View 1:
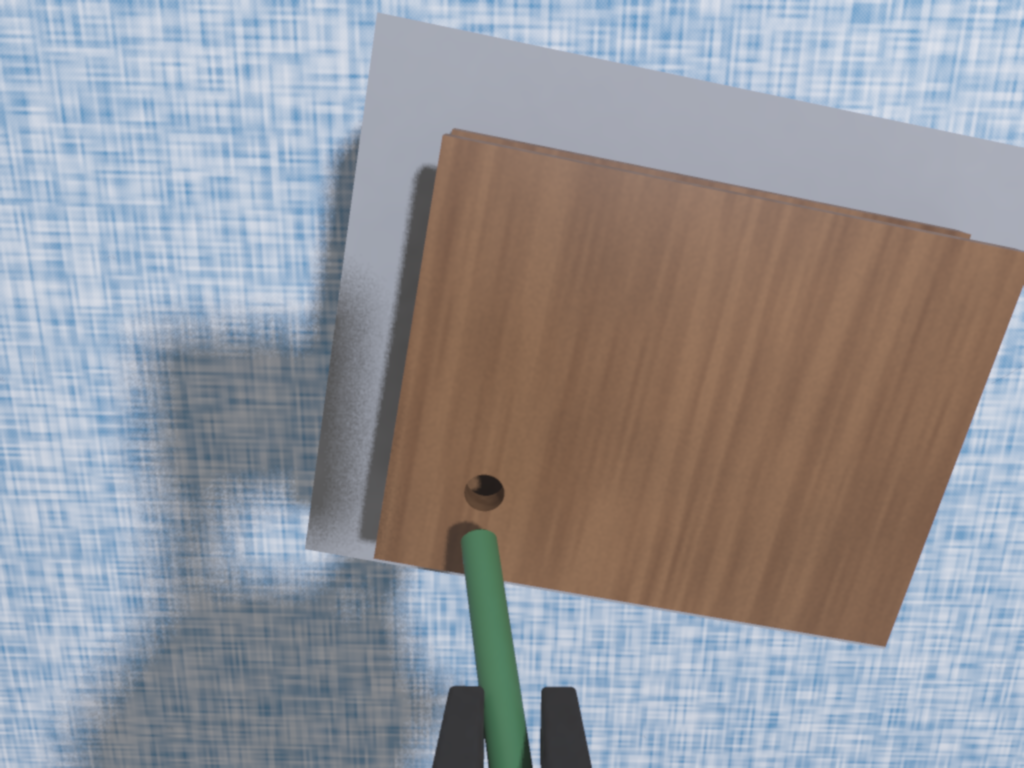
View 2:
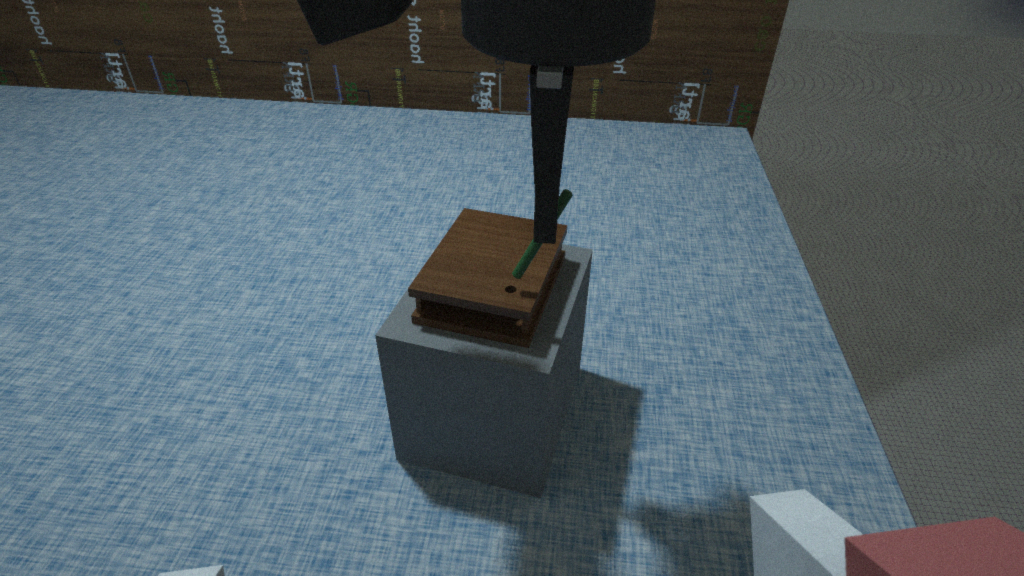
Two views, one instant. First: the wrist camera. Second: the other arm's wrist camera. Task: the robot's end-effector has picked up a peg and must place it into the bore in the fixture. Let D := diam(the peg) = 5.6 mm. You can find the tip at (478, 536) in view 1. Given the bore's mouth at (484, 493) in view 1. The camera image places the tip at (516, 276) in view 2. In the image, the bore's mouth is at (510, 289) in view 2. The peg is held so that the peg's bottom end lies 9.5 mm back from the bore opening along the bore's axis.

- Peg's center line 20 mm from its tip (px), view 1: (495, 656)
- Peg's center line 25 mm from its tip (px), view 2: (538, 239)
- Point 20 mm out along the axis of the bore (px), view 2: (511, 259)
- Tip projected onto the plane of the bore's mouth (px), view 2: (515, 290)
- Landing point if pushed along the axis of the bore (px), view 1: (480, 509)

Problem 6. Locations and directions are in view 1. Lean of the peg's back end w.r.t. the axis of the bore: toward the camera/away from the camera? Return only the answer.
Away

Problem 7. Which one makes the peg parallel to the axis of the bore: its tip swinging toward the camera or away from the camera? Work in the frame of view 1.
Away

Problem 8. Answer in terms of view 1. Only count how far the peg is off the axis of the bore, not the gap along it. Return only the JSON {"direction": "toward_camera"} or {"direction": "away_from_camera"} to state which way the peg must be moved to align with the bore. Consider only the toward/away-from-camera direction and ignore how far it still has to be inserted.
{"direction": "toward_camera"}

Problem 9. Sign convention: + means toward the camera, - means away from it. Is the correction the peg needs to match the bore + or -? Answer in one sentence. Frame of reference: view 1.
The correction is +.
